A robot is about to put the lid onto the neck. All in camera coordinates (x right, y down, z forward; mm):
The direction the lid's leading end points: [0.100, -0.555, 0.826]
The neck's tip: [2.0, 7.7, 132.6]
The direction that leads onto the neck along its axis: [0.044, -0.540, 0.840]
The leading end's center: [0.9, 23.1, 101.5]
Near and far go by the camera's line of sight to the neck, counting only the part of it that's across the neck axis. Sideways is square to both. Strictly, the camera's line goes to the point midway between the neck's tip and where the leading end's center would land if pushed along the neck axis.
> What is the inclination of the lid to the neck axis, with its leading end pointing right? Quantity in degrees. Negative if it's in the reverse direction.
3

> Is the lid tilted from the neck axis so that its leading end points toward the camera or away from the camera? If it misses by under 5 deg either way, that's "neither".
neither

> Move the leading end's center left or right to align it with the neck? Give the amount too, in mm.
0.3 mm left

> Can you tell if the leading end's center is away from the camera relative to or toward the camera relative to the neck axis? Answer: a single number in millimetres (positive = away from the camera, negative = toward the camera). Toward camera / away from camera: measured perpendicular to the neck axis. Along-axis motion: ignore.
-3.8
